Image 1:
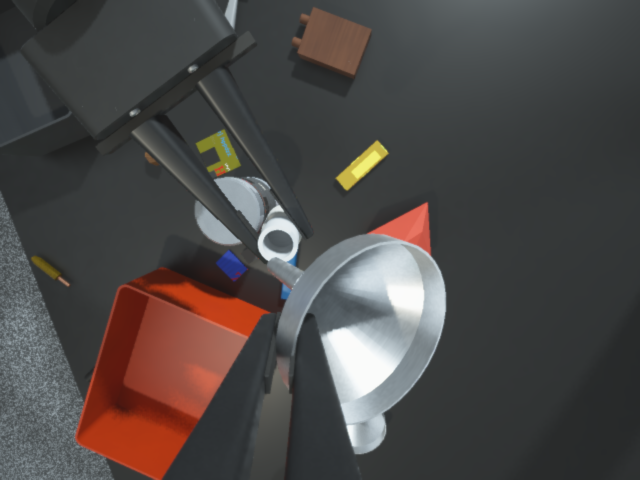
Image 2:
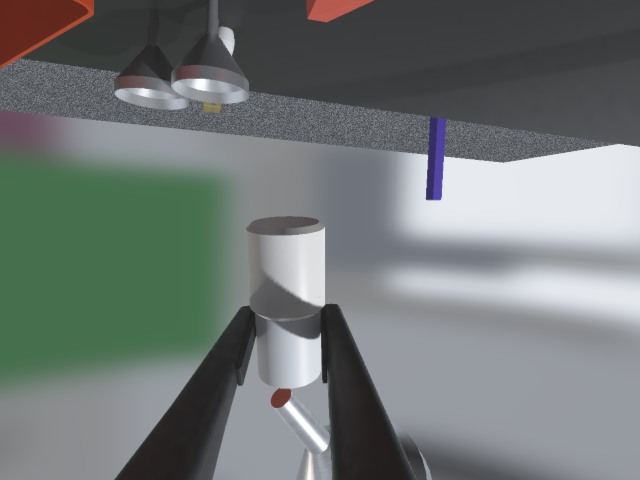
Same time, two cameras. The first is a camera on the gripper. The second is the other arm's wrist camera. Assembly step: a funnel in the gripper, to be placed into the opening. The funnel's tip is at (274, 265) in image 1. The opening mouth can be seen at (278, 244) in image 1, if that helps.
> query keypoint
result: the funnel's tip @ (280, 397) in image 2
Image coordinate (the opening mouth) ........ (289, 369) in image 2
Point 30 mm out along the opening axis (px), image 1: (271, 264)
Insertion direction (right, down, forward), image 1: [-0.01, -0.29, 0.96]
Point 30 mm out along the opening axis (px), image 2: (292, 445)
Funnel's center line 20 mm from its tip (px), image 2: (306, 426)
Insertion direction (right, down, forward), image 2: [-0.01, -0.97, -0.23]
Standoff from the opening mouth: 14 mm
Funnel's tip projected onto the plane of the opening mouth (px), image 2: (279, 361)
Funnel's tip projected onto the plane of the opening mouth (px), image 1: (277, 255)

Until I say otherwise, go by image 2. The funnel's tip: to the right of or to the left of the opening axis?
Left

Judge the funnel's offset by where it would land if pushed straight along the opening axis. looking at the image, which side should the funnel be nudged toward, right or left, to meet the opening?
right

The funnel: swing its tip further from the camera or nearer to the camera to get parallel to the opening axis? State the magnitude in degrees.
15° further

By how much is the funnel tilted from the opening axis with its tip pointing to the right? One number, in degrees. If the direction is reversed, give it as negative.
-27

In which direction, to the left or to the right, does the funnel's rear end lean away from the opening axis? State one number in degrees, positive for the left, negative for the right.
-27

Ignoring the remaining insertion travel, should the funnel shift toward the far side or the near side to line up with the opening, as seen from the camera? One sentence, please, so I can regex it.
It should shift toward the near side.

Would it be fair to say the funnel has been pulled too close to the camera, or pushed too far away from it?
pushed

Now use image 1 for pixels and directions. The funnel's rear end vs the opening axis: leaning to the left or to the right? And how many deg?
29° right

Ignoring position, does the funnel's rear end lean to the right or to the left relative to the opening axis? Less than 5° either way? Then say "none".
Right
